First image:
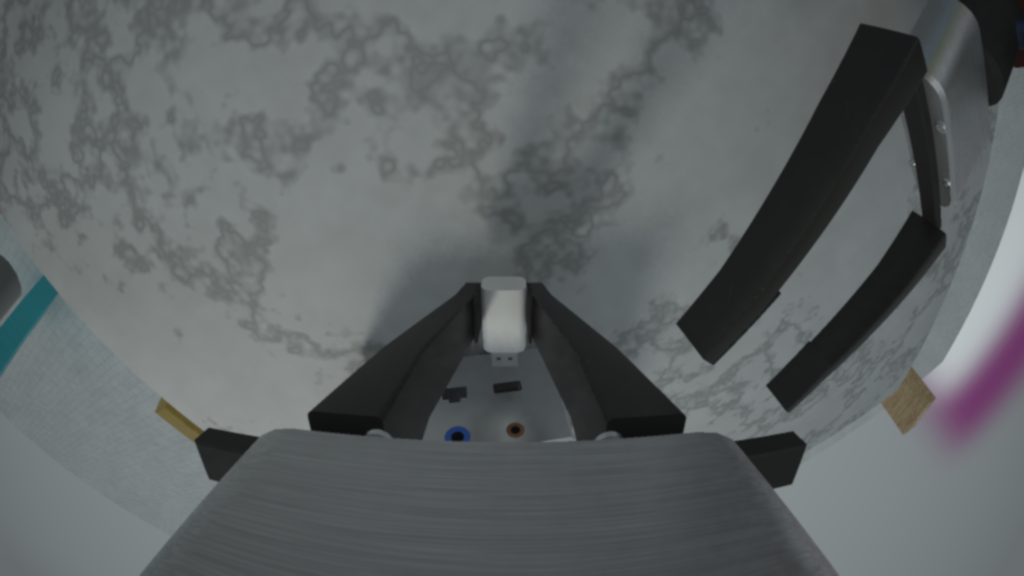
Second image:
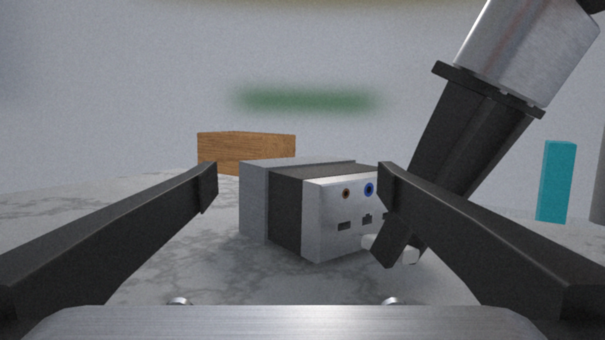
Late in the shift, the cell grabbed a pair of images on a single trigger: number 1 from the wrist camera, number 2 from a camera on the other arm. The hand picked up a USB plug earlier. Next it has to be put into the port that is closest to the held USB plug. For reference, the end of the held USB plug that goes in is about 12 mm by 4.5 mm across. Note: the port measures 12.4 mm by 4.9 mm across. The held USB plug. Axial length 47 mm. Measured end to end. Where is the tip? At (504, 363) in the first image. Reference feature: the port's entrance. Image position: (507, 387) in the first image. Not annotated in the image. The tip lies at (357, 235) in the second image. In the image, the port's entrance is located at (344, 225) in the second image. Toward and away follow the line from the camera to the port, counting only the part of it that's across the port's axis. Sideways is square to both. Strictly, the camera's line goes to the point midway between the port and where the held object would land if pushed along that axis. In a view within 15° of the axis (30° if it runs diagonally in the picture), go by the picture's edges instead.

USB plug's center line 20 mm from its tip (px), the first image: (504, 332)
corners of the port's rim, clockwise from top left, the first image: (494, 384), (519, 381), (520, 389), (495, 392)
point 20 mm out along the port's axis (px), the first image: (506, 359)
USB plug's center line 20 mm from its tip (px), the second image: (378, 243)
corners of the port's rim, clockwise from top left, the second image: (338, 224), (350, 221), (349, 227), (338, 230)
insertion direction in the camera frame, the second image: [-0.62, -0.14, 0.77]
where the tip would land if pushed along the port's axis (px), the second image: (344, 230)
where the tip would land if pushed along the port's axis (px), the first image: (505, 381)
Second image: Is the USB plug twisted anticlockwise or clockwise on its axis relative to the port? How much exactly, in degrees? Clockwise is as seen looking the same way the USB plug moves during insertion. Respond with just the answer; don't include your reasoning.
8° clockwise
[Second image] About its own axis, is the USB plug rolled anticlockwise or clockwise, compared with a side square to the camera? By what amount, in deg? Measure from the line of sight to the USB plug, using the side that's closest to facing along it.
17° anticlockwise
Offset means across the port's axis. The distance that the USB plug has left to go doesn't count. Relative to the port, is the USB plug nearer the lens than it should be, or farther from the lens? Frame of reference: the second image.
Farther
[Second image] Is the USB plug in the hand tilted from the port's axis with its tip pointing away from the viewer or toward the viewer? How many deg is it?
1° away
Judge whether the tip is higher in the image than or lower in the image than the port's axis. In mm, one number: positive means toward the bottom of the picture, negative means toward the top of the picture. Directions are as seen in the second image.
3
